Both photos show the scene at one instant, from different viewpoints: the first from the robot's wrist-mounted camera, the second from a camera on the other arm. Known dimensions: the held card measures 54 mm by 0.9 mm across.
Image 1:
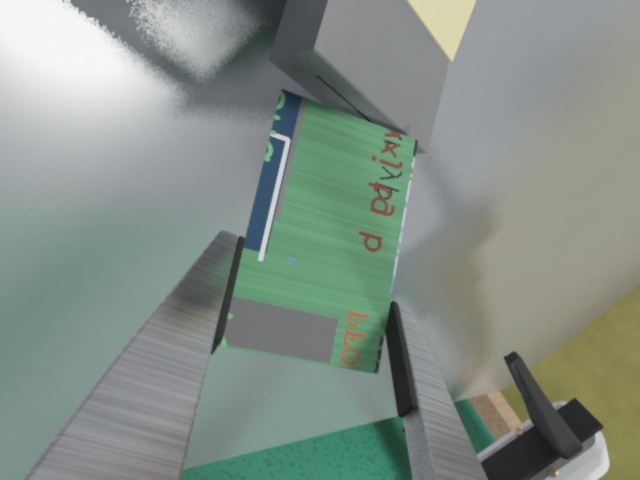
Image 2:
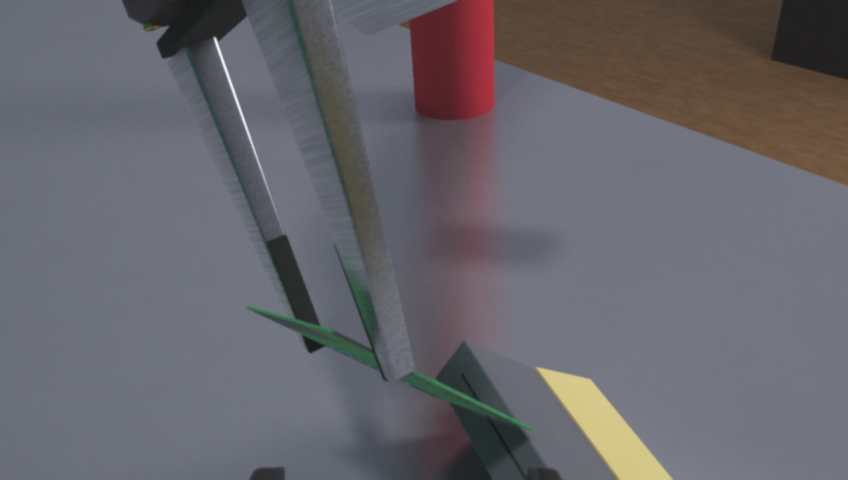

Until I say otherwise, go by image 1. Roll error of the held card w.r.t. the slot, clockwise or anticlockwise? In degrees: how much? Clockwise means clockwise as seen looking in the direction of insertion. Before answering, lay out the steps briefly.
Across its tip, its midline runs from (285, 90) to (414, 139)
Matched to the slot, that would run from (306, 76) to (389, 147)
So it's rolled about 29° anticlockwise
Answer: Anticlockwise, 29°

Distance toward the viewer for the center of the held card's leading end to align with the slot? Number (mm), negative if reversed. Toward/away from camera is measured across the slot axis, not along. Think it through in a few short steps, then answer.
Image 1: tip at (353, 116), slot at (363, 115)
Image 2: tip at (479, 411), slot at (491, 422)
Let g be the gap along the axis, d the offset away from image 1's camera, and s the offset to the right in image 1
s ≈ -3.7 mm
In image 1 it looks 1.0 mm out along the axis: 0.91 g + 0.41 d + 0.01 s = 1.0
In image 2 it looks -2.3 mm across the axis (down is positive): 0.95 d - 0.31 s = -2.3
Solving: g = 2.8 mm, d = -3.6 mm
Answer: -3.6

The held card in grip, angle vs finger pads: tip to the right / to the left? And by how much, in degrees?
Left, 8°

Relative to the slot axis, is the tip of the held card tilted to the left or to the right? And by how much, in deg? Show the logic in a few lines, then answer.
Tip at (353, 116)
50 mm back along its center line: (325, 251)
If it were straight, that would be at (316, 251)
The difference has a component of 9.0 px to the right
At about 2.97 px/mm, that's 9.0 / 2.97 = 3.0 mm
Its back end leans asin(3.0 / 50) = 3° that way, so its tip points to the left
Answer: Left, 3°

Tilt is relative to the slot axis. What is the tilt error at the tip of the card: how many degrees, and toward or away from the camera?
3° away from the camera

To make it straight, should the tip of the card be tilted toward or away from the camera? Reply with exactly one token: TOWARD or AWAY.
TOWARD

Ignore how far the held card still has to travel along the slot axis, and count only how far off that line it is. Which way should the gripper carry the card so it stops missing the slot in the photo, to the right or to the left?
It should carry it to the right.

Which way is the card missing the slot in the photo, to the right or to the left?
It's missing it to the left.
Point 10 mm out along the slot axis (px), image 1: (356, 141)
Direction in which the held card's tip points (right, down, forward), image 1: [0.20, -0.96, 0.19]
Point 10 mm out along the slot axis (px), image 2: (470, 415)
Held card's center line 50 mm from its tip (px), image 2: (375, 361)
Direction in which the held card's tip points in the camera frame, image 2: [0.70, 0.44, 0.56]
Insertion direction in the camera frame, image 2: [0.75, 0.38, 0.55]
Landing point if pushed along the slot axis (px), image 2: (484, 413)
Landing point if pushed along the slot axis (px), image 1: (354, 108)
